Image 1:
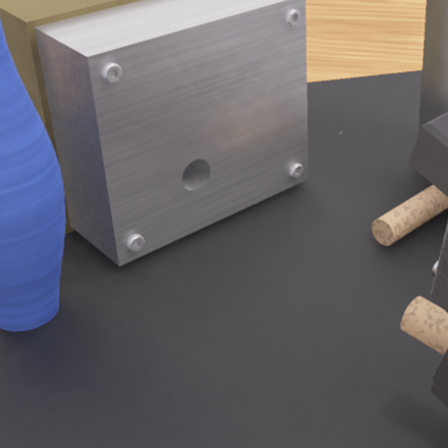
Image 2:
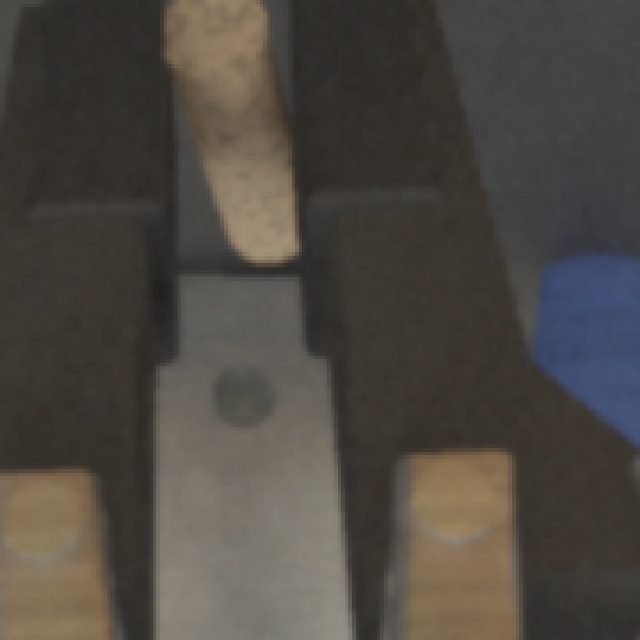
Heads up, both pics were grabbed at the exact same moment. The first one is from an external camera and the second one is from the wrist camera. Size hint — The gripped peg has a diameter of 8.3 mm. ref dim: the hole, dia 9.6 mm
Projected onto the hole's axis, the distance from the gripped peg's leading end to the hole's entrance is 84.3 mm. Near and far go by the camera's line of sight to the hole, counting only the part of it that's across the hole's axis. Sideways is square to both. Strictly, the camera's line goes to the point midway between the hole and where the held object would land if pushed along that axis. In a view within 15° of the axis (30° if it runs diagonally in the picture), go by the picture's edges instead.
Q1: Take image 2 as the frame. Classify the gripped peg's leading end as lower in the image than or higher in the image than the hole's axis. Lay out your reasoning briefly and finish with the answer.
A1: Leading end at (269, 221), hole at (244, 396)
Gap along the axis ≈ 84.3 mm
Pushed straight in, it lands at (262, 409)
Its miss has a component of 13.5 px down in the image
Scale that way ≈ 6.81 px/mm
Offset = 13.5 / 6.81 = 2.0 mm
So: lower

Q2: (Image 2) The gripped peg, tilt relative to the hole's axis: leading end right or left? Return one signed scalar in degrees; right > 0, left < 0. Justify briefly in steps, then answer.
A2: Leading end at (269, 221)
30 mm back along its center line: (222, 61)
If it were straight, that would be at (274, 93)
The difference has a component of 52.6 px left
At about 12.83 px/mm, that's 52.6 / 12.83 = 4.1 mm
Its rear end leans asin(4.1 / 30) = 8° that way, so its leading end points right
So: 8

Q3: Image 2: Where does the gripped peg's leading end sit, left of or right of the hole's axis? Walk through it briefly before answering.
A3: Leading end at (269, 221), hole at (244, 396)
Gap along the axis ≈ 84.3 mm
Pushed straight in, it lands at (262, 409)
Its miss has a component of 18.4 px right
Scale that way ≈ 6.78 px/mm
Offset = 18.4 / 6.78 = 2.7 mm
So: right

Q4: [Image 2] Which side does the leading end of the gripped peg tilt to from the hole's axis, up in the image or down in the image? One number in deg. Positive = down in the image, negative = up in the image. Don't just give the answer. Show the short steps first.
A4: Leading end at (269, 221)
30 mm back along its center line: (222, 61)
If it were straight, that would be at (274, 93)
The difference has a component of 35.1 px up in the image
At about 11.67 px/mm, that's 35.1 / 11.67 = 3.0 mm
Its rear end leans asin(3.0 / 30) = 6° that way, so its leading end points down in the image
So: 6

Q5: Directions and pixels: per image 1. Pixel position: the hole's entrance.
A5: (196, 174)

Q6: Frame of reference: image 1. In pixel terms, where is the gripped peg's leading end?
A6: (411, 313)

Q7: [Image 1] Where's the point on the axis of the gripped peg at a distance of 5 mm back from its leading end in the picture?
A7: (430, 324)

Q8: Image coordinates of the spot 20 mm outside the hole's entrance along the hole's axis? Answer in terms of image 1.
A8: (240, 202)

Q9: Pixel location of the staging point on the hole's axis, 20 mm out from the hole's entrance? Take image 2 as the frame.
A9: (244, 363)

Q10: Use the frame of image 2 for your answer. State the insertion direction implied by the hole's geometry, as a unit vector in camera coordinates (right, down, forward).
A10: [0.00, 0.43, 0.90]

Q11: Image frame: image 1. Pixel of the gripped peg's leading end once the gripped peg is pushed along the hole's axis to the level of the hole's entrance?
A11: (187, 172)
